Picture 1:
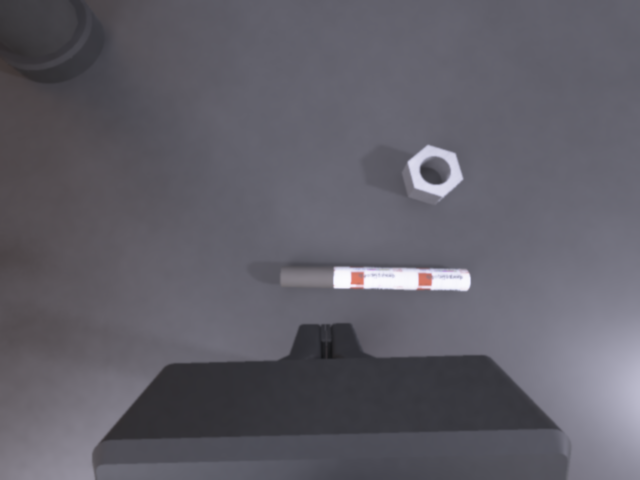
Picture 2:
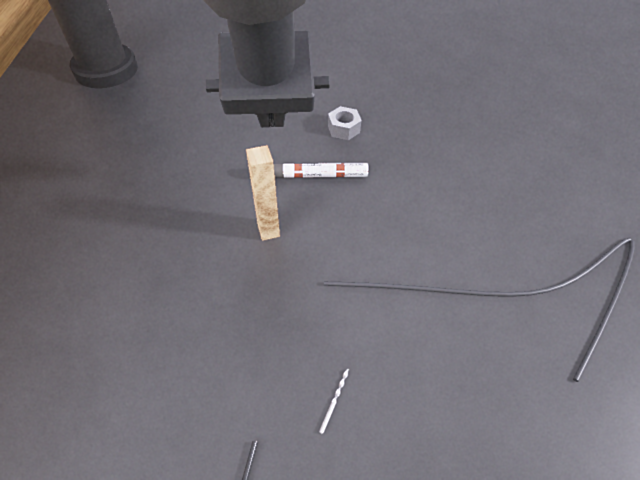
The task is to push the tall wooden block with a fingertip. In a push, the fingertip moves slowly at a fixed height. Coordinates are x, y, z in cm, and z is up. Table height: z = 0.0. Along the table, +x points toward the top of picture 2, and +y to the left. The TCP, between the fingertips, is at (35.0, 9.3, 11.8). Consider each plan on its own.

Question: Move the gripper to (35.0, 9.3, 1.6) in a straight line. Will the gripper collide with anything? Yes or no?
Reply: Yes

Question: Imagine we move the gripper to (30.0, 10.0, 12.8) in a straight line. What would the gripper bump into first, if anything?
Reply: Nothing

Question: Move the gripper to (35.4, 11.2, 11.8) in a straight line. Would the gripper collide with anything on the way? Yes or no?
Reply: No

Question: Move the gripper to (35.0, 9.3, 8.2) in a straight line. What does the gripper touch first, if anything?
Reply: Nothing
